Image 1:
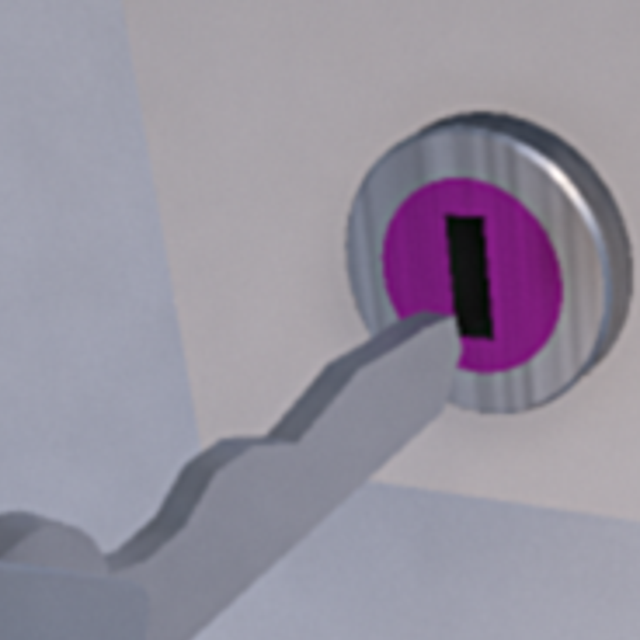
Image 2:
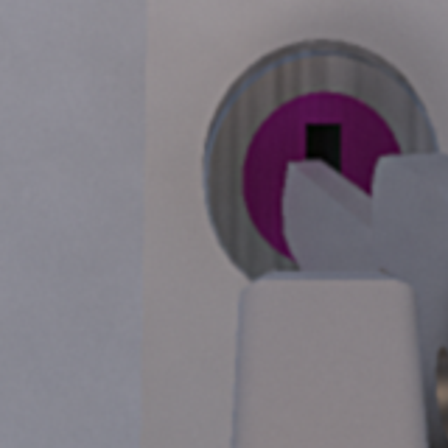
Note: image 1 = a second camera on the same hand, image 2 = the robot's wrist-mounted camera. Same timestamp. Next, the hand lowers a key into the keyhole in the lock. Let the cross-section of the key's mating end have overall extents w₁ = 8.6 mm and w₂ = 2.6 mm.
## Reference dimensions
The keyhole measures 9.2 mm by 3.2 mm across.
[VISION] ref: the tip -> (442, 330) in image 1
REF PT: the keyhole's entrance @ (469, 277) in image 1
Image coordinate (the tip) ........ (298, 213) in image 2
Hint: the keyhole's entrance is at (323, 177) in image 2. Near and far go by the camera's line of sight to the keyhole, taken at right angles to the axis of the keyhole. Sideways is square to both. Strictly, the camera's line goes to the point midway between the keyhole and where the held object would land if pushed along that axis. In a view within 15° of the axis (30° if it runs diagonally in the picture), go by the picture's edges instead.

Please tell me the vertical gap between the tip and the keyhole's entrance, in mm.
9 mm

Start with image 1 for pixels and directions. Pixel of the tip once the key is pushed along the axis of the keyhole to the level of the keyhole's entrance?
(504, 284)

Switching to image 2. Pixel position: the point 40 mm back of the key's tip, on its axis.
(436, 346)

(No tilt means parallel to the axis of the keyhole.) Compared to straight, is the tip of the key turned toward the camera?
No

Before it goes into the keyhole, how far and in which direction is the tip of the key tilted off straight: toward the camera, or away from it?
8° away from the camera

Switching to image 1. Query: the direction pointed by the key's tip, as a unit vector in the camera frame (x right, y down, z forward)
[0.64, -0.59, 0.50]

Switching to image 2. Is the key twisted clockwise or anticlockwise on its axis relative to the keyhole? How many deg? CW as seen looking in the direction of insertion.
0°

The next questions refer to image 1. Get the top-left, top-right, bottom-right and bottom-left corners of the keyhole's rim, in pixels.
(444, 213), (484, 215), (495, 340), (455, 336)

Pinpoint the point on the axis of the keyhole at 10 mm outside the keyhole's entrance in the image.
(399, 328)

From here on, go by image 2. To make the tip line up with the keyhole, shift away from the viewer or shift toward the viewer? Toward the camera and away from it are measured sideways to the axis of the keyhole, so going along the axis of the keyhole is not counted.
Away

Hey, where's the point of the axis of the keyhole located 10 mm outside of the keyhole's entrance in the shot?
(332, 221)

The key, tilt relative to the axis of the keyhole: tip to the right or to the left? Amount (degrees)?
Left, 10°

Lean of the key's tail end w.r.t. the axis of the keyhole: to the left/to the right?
Right

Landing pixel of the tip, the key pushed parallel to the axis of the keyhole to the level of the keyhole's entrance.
(293, 174)

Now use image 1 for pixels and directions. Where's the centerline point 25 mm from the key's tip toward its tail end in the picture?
(199, 541)

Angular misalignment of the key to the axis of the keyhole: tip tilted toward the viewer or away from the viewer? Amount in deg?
Toward, 12°

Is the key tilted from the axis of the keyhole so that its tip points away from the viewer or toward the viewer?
Toward
